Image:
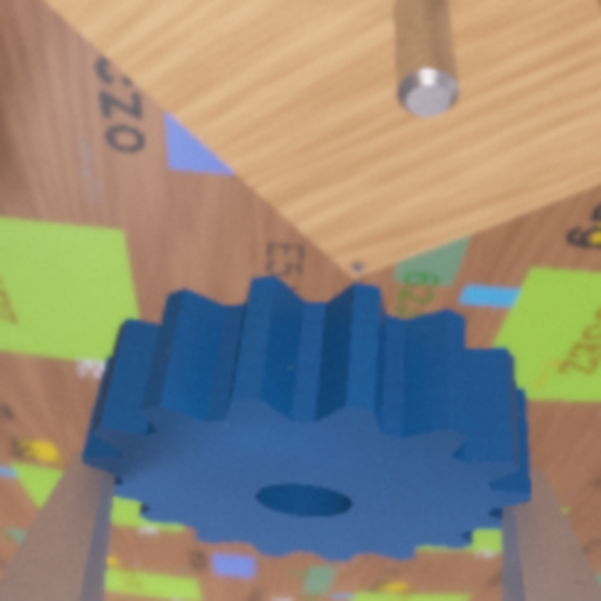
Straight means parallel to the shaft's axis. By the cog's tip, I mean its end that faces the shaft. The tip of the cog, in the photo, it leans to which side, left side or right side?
right
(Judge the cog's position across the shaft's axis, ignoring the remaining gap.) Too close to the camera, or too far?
Too close.
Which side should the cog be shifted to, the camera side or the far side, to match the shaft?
The far side, 2 mm.
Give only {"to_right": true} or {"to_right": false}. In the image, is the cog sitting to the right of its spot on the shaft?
{"to_right": false}
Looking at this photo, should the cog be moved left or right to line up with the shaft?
It should be moved right.
